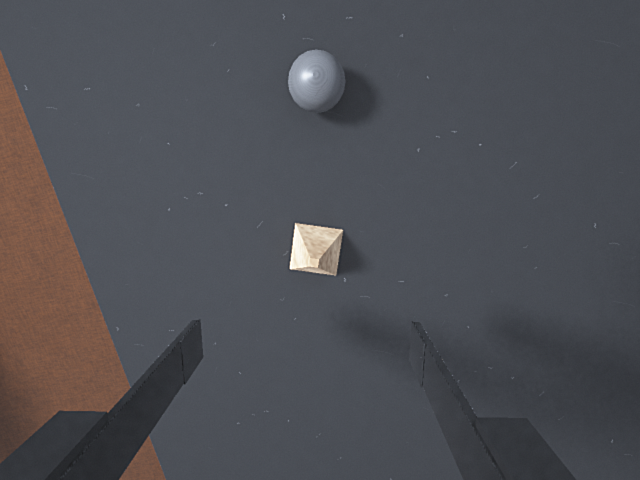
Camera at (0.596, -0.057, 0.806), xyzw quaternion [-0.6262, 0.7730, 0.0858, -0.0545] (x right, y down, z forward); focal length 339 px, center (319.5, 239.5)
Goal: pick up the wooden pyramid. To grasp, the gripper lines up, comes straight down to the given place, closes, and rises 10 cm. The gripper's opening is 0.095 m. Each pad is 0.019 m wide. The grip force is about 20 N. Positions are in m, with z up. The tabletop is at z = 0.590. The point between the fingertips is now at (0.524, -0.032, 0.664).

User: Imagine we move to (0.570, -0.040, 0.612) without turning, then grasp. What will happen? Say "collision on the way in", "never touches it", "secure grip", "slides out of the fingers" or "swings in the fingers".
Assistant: never touches it

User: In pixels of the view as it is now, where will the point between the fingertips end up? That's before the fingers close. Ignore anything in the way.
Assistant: (308, 221)

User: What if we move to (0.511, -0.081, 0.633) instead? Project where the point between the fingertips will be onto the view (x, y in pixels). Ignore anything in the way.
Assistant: (403, 316)

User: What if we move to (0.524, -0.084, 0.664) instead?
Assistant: (420, 318)

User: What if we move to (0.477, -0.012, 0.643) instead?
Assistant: (291, 404)
